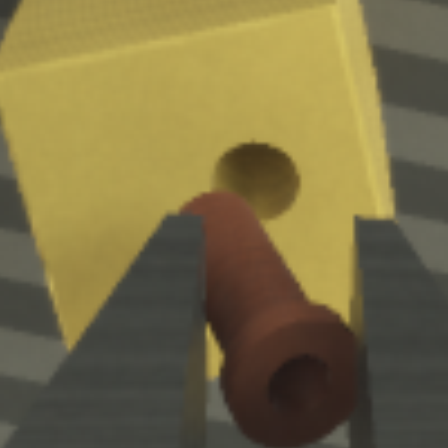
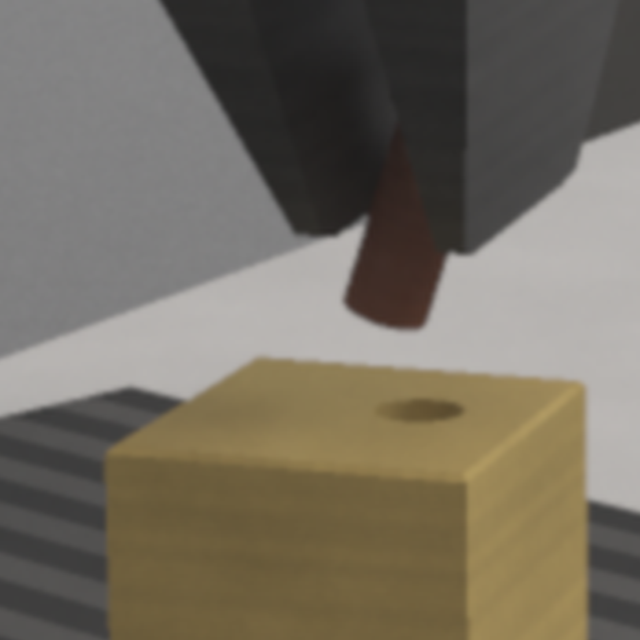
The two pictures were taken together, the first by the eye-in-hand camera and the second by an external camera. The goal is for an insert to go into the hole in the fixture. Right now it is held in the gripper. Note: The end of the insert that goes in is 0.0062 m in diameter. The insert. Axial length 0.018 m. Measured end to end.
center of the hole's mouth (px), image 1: [255, 182]
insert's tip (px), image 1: [212, 232]
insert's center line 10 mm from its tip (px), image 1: [257, 311]
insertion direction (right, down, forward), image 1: [0.01, -0.26, 0.97]
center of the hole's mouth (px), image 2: [419, 410]
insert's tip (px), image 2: [385, 310]
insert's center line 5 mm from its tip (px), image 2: [404, 247]
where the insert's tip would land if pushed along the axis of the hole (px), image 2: [385, 405]
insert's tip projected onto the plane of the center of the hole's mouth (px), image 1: [217, 182]
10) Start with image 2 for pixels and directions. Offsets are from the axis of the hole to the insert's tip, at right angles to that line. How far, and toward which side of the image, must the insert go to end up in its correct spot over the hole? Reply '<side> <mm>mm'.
right 2.4mm
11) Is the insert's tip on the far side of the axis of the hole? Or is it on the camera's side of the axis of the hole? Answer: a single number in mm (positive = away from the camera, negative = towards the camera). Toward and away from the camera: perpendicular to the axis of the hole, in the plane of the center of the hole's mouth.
1.5
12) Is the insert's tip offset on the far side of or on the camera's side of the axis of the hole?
far side
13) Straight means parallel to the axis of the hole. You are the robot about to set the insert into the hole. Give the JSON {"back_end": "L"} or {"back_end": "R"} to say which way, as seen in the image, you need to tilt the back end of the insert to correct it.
{"back_end": "L"}
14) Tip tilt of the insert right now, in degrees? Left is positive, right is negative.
+16°
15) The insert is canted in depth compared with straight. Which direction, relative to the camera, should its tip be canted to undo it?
Toward the camera
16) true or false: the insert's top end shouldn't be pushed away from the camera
false
